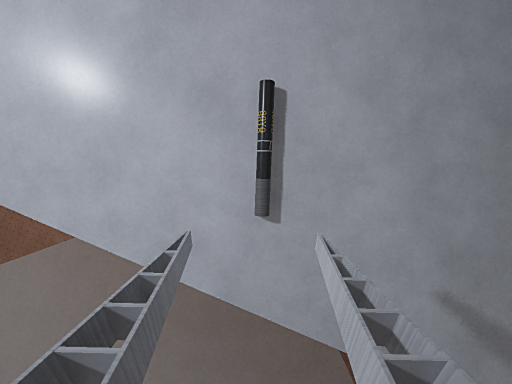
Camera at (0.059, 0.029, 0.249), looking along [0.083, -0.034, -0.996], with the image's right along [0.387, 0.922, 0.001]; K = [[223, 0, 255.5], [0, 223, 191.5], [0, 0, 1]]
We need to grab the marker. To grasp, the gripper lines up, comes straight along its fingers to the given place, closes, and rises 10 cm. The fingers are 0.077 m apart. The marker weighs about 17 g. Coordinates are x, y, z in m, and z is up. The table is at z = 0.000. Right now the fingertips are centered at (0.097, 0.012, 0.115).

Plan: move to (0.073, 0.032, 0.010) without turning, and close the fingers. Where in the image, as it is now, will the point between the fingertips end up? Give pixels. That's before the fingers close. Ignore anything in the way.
(263, 182)

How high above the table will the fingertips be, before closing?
0.010 m

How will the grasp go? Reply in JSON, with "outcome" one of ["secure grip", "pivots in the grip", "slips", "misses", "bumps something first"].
{"outcome": "secure grip"}

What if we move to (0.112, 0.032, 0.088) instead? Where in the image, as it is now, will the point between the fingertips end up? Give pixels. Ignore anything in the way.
(287, 237)

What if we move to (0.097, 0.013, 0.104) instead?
(255, 234)
